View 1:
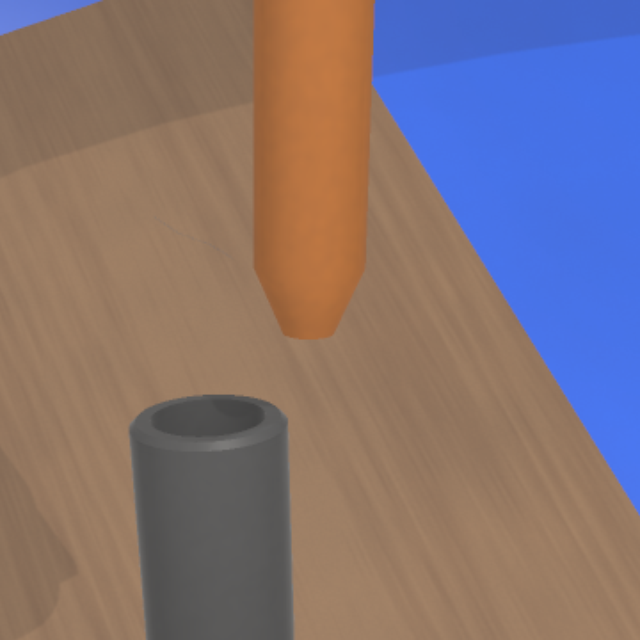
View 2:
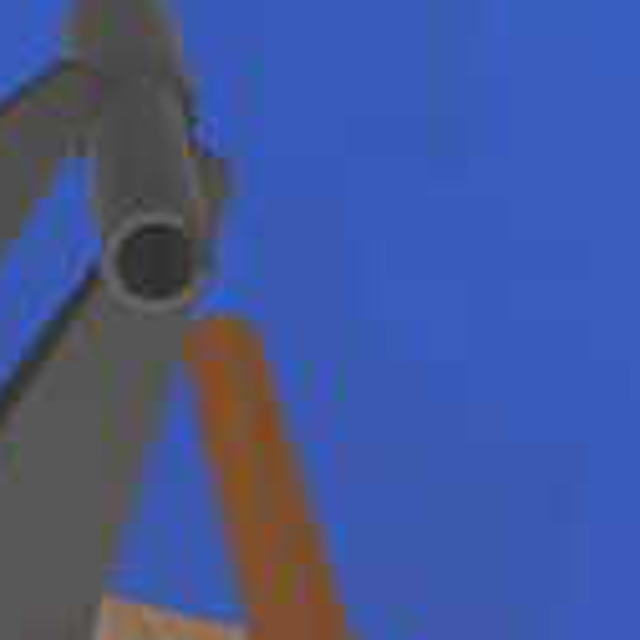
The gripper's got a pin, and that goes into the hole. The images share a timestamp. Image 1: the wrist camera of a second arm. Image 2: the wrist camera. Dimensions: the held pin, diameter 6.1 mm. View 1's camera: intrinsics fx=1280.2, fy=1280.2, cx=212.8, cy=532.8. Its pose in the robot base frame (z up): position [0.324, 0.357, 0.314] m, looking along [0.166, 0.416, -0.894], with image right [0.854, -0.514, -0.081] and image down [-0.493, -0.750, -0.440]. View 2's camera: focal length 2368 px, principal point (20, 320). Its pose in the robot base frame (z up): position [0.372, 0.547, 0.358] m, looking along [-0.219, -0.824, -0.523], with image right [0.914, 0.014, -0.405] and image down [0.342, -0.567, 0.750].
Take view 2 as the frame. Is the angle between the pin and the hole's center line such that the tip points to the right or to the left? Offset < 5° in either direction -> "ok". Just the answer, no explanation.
ok
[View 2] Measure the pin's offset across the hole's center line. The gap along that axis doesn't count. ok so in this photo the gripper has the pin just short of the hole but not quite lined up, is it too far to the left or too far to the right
too far to the right
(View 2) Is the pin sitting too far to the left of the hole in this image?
No
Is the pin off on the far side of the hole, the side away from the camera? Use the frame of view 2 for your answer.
Yes
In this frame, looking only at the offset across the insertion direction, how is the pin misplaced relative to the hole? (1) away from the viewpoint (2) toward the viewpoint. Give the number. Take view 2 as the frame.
1
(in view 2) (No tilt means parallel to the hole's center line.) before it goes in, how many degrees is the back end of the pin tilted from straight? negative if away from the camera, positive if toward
-2°
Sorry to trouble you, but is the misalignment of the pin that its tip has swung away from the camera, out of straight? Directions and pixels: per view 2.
No
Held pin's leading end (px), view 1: (308, 332)
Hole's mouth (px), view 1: (207, 417)
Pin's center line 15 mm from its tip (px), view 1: (313, 45)
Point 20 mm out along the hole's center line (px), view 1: (187, 48)
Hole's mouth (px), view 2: (155, 262)
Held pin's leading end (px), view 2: (214, 330)
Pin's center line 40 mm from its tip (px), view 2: (284, 587)
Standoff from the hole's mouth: 5 mm
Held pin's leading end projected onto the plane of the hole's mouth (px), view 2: (209, 306)
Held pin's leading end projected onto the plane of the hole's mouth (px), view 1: (310, 415)
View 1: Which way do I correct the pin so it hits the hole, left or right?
left
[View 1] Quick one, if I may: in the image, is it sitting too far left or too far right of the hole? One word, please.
right
